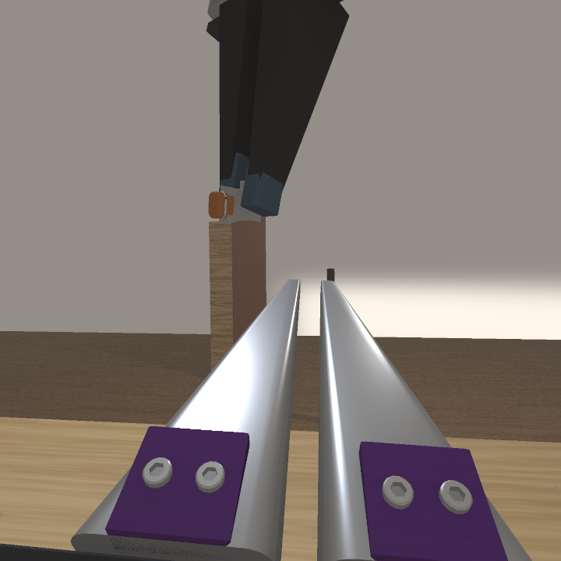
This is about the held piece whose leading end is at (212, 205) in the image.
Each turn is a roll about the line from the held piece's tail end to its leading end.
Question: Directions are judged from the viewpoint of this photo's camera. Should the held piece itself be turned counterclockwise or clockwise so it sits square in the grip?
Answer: counterclockwise
